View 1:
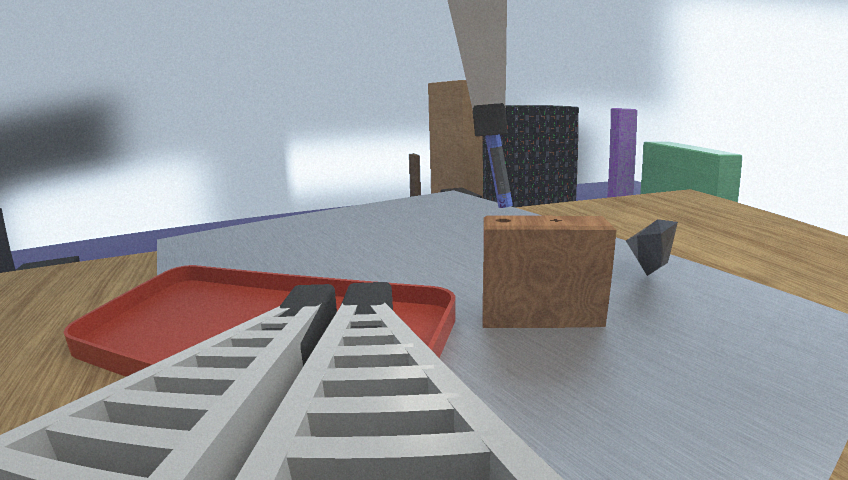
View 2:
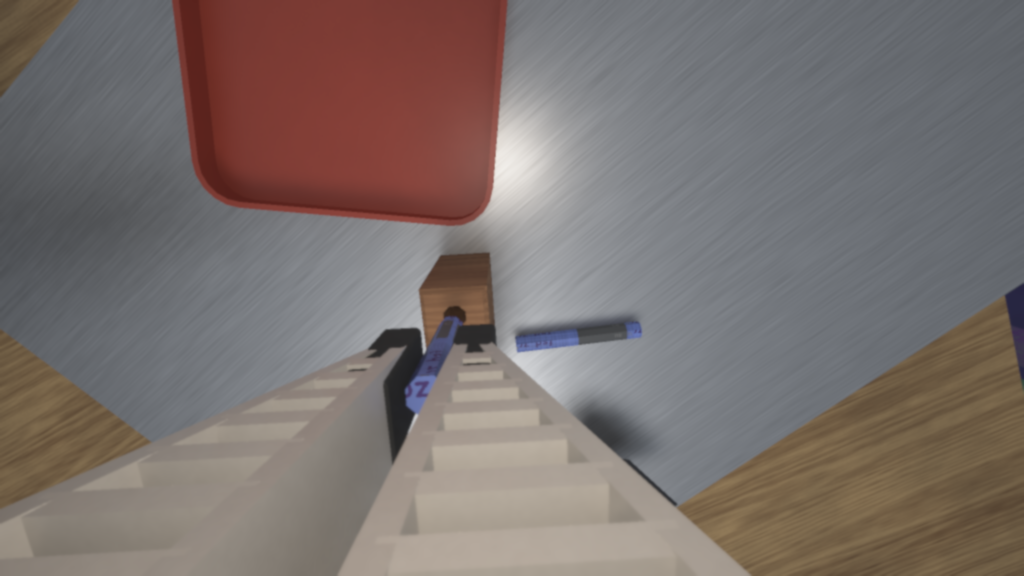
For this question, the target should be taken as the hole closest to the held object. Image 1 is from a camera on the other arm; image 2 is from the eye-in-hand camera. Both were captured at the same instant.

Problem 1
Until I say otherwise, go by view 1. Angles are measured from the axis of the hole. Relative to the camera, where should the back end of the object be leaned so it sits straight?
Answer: Toward the camera
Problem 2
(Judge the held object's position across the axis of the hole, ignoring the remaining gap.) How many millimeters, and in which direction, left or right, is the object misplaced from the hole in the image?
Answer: 0.9 mm, right
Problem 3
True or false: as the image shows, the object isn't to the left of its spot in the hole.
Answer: True
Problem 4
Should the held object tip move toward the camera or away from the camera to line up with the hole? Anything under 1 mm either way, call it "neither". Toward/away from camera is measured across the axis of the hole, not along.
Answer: neither
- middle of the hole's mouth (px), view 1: (503, 220)
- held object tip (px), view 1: (505, 206)
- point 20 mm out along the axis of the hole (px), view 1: (504, 183)
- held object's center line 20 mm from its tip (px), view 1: (498, 168)
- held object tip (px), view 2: (451, 327)
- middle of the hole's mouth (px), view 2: (454, 317)
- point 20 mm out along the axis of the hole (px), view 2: (447, 340)
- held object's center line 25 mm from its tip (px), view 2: (444, 346)
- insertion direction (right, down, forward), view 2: [-0.03, -0.29, 0.96]
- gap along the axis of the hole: 0.0077 m
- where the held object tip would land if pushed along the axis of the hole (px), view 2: (453, 319)
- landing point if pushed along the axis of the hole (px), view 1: (505, 220)
